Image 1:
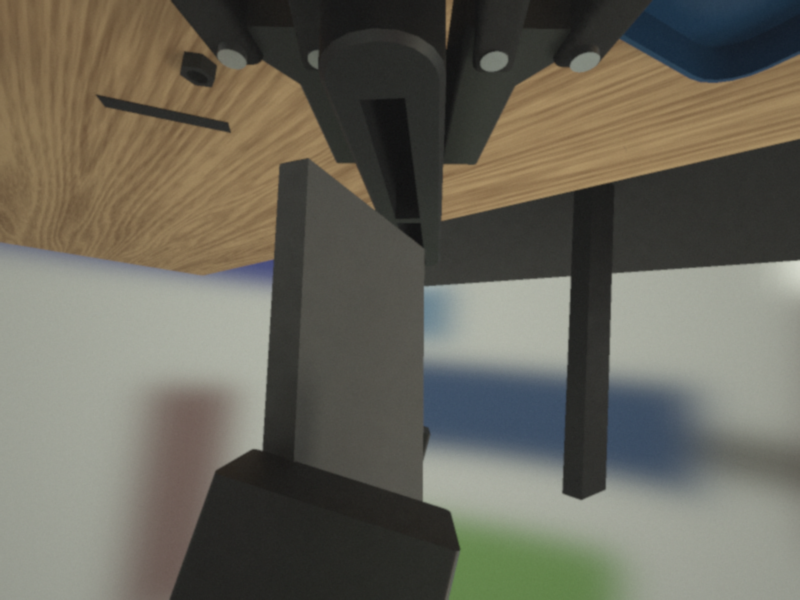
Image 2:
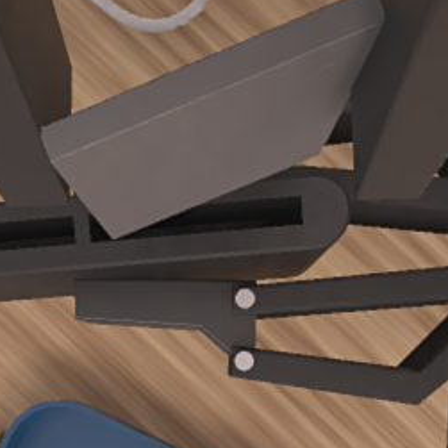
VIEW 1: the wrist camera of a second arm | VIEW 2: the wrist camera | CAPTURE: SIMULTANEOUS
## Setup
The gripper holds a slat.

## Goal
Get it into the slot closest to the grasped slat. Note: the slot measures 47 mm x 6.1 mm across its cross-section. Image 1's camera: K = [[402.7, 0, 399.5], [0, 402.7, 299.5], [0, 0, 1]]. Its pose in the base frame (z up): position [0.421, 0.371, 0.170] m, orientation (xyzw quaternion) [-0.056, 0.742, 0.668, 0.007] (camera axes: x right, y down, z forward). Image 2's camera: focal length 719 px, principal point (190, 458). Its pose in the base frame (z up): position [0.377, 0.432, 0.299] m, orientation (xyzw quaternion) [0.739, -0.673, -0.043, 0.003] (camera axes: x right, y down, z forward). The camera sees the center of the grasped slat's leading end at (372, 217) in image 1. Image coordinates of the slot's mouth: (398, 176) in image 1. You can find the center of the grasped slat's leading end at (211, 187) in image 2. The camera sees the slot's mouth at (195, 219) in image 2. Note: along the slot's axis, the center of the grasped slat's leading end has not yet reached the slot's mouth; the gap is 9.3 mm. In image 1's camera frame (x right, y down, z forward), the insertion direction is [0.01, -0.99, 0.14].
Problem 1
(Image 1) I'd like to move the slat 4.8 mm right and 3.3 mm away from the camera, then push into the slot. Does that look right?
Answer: No. Roll the slat 17° clockwise, as seen from its back end. Then make that move, and guide it straight in.
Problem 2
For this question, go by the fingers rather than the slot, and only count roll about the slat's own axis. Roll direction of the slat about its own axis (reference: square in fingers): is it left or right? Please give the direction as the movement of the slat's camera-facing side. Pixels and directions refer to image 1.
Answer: left
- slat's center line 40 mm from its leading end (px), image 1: (366, 450)
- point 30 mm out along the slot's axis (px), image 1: (396, 334)
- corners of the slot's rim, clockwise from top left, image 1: (359, 99), (405, 97), (420, 218), (395, 218)
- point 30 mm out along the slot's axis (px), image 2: (191, 186)
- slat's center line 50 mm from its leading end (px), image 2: (210, 99)
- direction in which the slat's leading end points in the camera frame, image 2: [0.03, -0.13, 0.99]
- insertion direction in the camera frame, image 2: [0.03, -0.13, 0.99]
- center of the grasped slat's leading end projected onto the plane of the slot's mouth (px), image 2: (211, 197)
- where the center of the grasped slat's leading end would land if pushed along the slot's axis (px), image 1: (373, 168)
